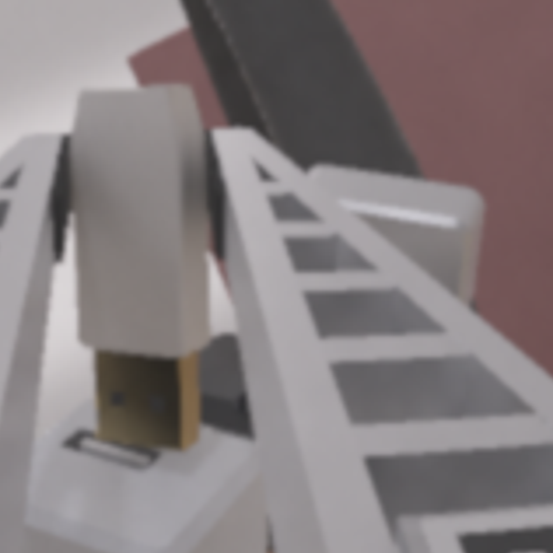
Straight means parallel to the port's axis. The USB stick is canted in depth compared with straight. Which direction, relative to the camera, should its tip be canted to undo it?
Away from the camera

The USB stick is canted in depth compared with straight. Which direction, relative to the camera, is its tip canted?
Toward the camera

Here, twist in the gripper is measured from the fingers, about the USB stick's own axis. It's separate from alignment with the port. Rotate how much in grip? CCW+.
+29°

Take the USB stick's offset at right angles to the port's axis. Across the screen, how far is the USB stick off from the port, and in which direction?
4.6 mm to the right

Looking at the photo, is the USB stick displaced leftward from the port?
No

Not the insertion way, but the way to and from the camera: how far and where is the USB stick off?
3.1 mm too close to the camera
